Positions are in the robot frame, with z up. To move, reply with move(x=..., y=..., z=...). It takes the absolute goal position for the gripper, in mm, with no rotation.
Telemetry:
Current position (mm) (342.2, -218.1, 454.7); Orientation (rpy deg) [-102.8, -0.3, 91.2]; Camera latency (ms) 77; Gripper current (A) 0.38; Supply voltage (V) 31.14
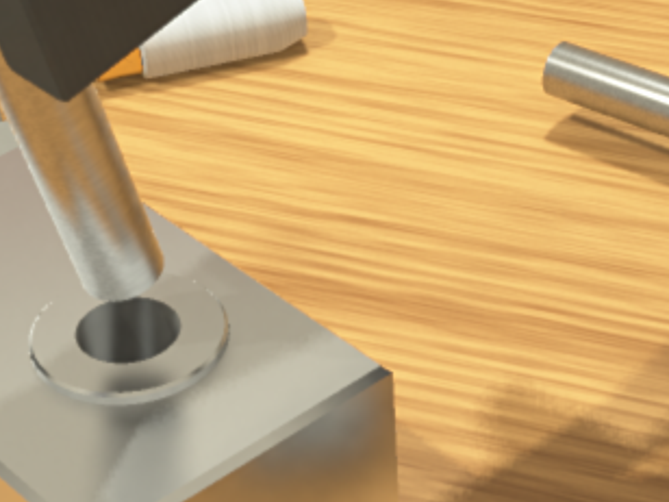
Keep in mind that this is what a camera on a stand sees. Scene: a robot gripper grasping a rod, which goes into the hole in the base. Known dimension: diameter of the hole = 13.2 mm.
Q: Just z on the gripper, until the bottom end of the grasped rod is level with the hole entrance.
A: move(x=342.2, y=-218.1, z=445.0)
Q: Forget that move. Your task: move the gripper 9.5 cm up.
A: move(x=342.2, y=-218.1, z=549.7)
